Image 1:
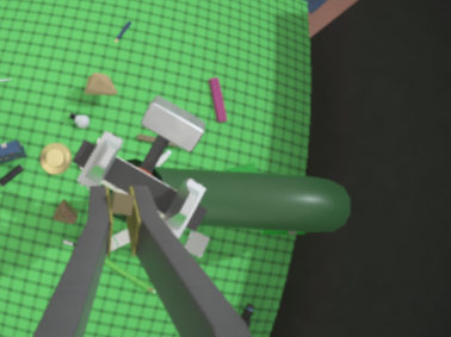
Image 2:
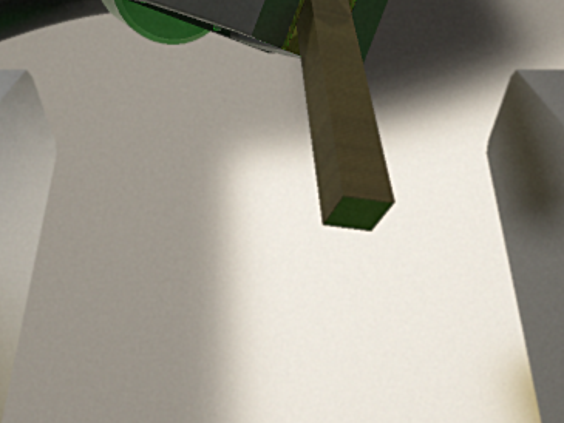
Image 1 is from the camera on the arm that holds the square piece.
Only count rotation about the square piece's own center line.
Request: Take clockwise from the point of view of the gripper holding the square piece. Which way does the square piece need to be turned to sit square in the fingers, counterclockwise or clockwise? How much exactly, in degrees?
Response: 12° counterclockwise
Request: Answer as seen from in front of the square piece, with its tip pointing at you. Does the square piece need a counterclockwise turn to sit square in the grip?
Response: no
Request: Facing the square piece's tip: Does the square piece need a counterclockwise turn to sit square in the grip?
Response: no
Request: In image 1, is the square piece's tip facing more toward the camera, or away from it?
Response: away
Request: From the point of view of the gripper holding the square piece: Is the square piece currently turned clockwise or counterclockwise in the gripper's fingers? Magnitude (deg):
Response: 12° clockwise
